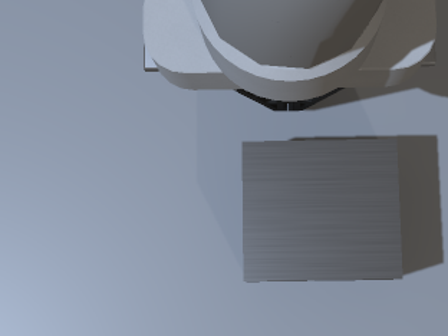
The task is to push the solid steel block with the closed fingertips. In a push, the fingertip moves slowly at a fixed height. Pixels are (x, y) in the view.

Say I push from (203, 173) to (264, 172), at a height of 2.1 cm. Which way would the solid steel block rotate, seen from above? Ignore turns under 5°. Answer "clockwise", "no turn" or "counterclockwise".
clockwise

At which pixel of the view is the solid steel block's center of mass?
(319, 213)

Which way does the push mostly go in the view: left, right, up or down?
right
